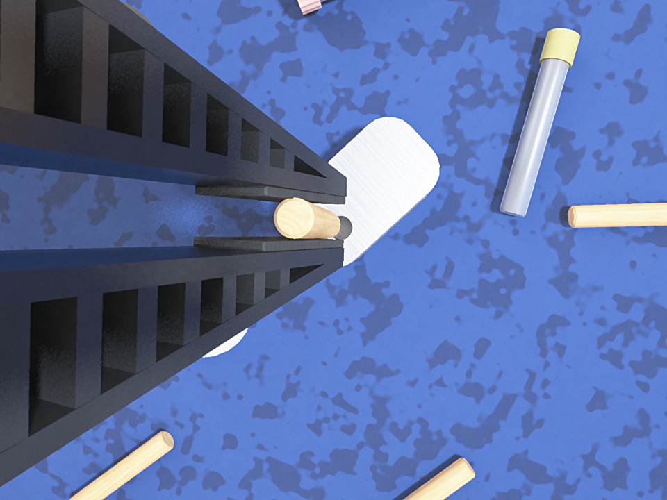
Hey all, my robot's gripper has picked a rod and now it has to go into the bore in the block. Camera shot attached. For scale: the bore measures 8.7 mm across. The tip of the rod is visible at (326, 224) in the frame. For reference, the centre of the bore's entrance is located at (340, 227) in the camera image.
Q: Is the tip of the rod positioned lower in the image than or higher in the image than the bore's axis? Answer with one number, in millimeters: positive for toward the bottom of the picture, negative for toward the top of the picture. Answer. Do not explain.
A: 0.0
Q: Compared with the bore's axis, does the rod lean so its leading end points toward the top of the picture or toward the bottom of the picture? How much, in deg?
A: 0°
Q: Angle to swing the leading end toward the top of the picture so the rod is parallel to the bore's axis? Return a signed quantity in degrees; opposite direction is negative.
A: 0
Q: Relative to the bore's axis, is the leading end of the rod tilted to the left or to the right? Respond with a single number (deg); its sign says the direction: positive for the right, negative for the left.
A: 0
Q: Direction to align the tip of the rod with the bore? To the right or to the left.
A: right
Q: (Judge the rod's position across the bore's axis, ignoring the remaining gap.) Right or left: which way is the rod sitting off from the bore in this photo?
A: left
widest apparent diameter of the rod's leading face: 23 px
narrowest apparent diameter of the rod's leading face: 23 px
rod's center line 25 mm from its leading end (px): (313, 221)
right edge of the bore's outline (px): (352, 227)
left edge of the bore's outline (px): (328, 227)
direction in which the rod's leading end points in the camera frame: [0.11, -0.01, 0.99]
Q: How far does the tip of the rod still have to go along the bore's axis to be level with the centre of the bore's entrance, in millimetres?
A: Hard to tell from nearly end-on: probably 16 to 36 mm. A side view would settle it.
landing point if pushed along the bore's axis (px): (338, 227)
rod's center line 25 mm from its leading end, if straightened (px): (313, 221)
